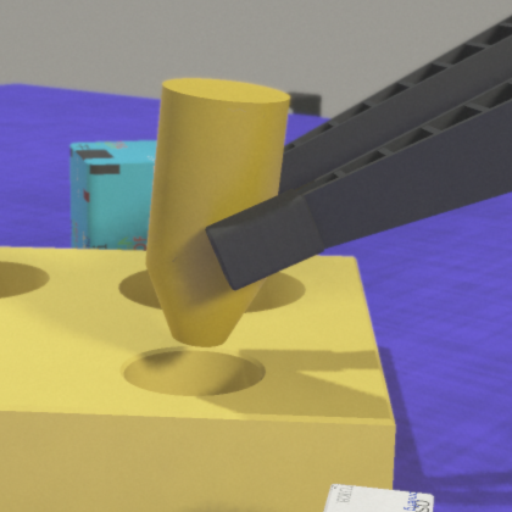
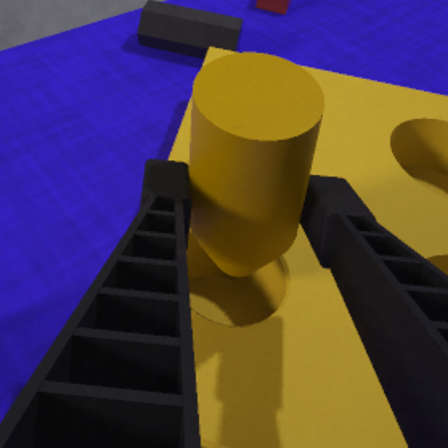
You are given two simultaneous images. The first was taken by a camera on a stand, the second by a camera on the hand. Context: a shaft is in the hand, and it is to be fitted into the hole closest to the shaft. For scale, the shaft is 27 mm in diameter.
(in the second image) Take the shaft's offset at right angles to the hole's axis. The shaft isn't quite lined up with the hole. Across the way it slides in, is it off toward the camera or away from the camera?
toward

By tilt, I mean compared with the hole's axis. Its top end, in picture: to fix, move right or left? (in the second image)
right

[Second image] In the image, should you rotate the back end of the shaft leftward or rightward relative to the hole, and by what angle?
Rightward, 3°

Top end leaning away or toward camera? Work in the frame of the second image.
toward

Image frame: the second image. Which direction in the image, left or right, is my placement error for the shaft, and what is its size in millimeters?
Right, 1.2 mm

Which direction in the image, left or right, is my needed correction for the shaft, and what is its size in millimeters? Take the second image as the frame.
Left, 1.2 mm

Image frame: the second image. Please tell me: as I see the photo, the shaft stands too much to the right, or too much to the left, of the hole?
Too much to the right
